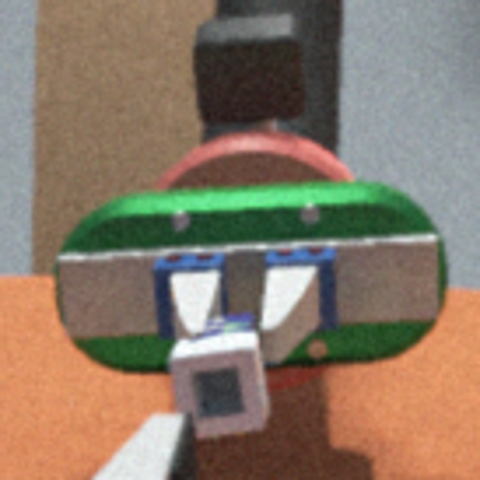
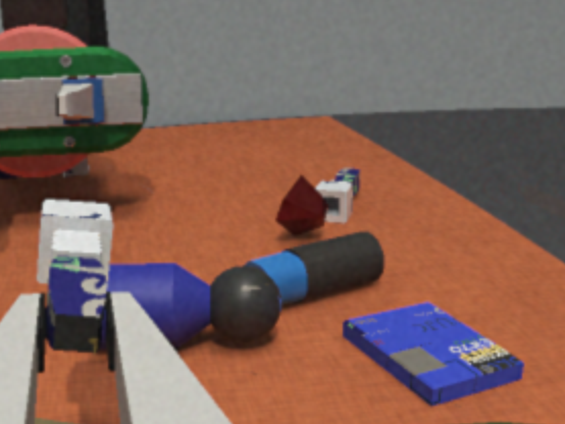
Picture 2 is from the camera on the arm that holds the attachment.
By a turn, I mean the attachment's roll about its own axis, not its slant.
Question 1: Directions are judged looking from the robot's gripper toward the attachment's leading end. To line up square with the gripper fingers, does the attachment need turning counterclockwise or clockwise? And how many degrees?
Counterclockwise, 5°
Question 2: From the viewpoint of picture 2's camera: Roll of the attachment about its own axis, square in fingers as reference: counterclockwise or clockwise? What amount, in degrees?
Clockwise, 5°
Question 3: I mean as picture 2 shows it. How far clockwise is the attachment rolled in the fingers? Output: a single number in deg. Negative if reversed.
5
